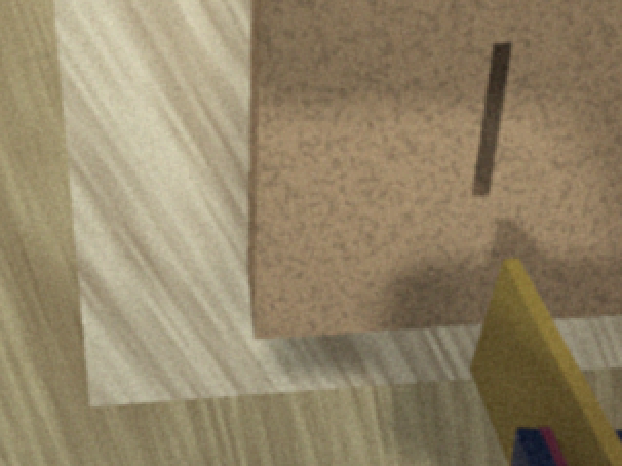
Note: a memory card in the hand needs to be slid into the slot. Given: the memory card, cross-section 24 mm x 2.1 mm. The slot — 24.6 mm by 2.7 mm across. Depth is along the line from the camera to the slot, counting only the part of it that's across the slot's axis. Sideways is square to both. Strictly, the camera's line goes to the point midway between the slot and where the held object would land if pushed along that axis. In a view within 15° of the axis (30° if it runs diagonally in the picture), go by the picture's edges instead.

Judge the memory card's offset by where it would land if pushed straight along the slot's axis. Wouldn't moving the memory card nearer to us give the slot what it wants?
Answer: Yes
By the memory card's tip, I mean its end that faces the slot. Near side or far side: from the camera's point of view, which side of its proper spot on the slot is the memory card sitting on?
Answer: Far side
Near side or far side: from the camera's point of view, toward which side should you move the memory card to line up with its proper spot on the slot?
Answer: Near side
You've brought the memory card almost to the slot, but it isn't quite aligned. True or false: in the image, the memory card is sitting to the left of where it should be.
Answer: True
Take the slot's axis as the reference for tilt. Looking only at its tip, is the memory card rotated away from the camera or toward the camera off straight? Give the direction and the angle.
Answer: Toward the camera, 10°
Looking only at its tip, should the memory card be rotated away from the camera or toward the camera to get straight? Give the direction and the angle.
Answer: Away from the camera, 10°
